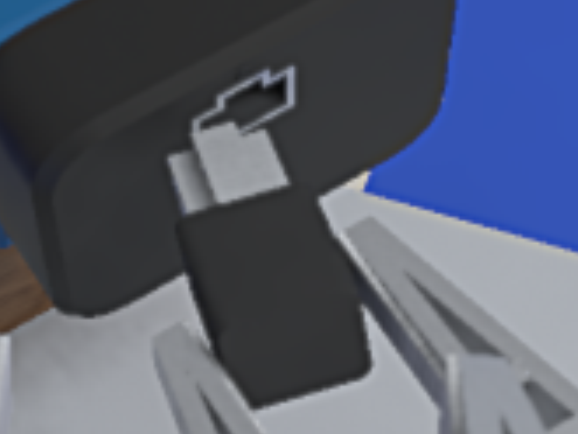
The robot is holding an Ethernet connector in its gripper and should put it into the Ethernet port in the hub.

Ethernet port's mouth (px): (243, 112)
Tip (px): (220, 165)
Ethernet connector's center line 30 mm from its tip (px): (283, 320)
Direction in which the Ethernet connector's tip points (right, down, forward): [-0.22, -0.62, 0.75]
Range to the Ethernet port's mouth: 26.0 cm
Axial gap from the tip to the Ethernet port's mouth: 4.2 mm
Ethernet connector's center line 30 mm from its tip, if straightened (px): (363, 366)
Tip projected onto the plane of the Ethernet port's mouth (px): (201, 138)
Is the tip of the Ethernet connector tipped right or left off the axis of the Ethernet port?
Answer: Right
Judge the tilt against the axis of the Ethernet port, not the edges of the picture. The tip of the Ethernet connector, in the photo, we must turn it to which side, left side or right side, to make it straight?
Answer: left
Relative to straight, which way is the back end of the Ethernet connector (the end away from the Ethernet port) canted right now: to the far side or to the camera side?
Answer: Camera side
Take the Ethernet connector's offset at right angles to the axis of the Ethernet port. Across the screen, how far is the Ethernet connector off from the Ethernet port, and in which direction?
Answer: 5.7 mm to the left
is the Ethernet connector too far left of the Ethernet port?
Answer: yes
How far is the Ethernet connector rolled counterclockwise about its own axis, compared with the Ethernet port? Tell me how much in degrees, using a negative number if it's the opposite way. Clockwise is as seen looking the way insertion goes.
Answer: -1
